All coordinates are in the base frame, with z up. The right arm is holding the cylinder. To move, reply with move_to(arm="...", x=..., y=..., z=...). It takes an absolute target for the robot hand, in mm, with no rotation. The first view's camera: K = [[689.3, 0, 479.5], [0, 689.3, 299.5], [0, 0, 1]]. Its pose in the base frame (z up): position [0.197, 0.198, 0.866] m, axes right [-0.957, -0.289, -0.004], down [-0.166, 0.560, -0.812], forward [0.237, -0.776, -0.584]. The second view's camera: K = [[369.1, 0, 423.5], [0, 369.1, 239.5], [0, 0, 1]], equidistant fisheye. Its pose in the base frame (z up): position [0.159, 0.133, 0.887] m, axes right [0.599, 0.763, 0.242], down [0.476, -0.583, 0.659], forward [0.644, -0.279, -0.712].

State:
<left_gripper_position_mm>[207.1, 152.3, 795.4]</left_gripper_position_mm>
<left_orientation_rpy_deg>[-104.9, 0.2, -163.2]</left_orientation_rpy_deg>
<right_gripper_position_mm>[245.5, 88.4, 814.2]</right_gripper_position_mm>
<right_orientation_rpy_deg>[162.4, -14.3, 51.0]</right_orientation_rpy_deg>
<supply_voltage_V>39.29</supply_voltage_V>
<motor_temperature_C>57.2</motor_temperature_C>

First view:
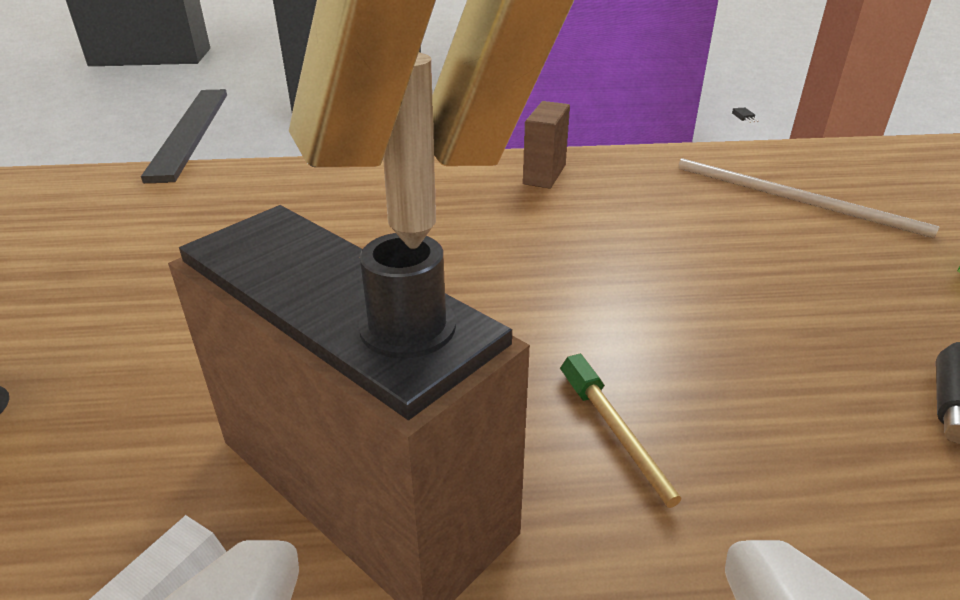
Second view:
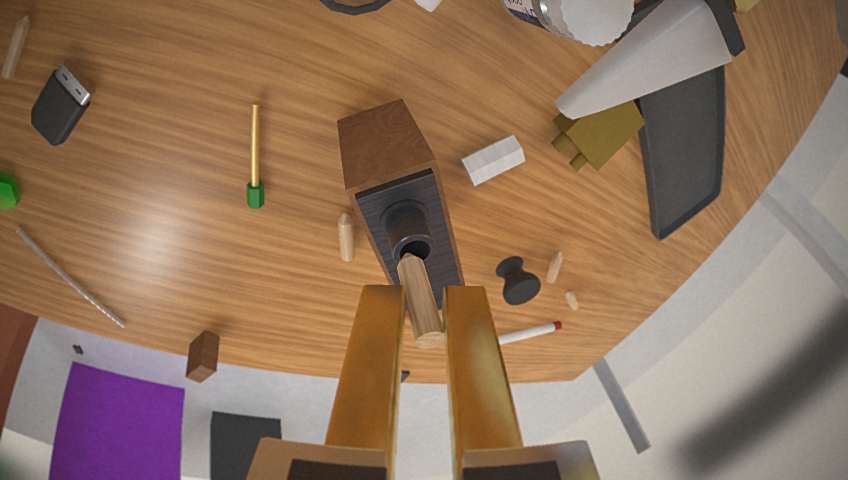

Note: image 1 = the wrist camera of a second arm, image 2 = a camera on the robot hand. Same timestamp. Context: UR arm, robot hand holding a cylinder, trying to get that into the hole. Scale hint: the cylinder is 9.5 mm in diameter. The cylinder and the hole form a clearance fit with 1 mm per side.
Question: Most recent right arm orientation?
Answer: [162.4, -14.3, 51.0]
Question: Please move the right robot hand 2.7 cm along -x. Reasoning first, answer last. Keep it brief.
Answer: Now at [245.5, 88.4, 814.2]
Move by [-27.0, 0.0, 0.0]
x: 245.5 - 27.0 = 218.5
y: 88.4 + 0.0 = 88.4
z: 814.2 + 0.0 = 814.2
So: move_to(arm="right", x=218.5, y=88.4, z=814.2)
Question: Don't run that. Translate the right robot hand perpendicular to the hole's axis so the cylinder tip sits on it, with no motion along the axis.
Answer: move_to(arm="right", x=247.0, y=91.0, z=814.2)
